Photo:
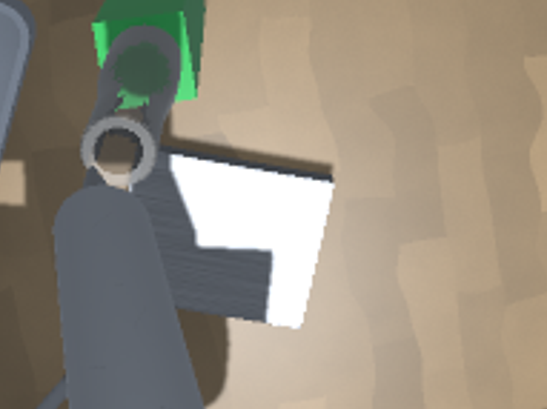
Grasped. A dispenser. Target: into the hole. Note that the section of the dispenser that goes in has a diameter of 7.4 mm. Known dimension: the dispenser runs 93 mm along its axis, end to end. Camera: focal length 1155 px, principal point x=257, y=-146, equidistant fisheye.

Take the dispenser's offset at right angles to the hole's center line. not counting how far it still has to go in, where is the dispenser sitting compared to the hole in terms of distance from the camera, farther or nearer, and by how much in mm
nearer, 4.4 mm
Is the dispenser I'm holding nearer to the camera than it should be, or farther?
It's nearer than it should be.
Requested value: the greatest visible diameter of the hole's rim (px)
51
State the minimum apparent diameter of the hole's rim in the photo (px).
47
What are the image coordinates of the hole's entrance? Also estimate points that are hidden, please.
x=118, y=151
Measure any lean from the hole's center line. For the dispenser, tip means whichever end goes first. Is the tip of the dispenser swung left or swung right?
It's swung left.
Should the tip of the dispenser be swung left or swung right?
It should be swung right.
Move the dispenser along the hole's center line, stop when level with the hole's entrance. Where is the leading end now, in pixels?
x=109, y=121
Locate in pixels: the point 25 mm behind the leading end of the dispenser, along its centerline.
x=105, y=245
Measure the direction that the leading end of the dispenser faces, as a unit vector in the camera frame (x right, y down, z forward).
[-0.20, -0.10, 0.98]
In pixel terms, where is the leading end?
x=92, y=171
